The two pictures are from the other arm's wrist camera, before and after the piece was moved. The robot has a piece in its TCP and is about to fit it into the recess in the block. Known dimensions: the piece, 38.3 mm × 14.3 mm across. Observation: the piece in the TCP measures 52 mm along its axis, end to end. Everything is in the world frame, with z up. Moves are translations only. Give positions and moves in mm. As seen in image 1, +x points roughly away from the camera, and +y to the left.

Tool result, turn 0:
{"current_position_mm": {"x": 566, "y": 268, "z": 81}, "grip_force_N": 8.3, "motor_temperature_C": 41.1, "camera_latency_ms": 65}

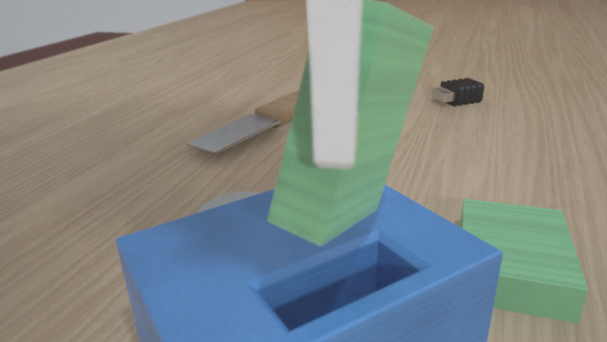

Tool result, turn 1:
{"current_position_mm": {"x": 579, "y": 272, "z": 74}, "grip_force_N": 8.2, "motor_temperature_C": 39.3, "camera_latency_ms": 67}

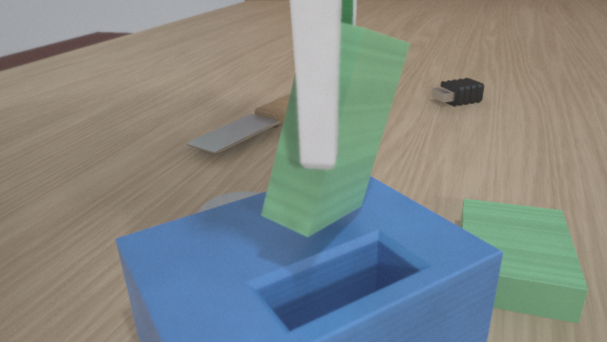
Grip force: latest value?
8.2 N
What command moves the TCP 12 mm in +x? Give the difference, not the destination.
{"x": 12, "y": 0, "z": 0}
